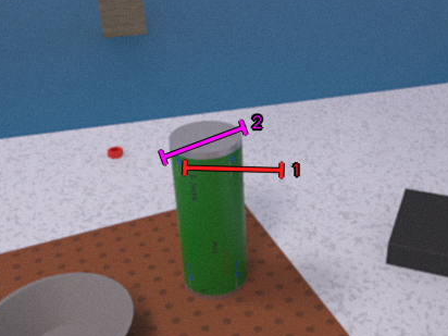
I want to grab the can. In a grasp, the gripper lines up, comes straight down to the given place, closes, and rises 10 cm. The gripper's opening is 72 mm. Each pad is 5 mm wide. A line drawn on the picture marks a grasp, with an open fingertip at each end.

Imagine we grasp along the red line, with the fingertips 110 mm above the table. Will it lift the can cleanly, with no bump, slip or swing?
No.
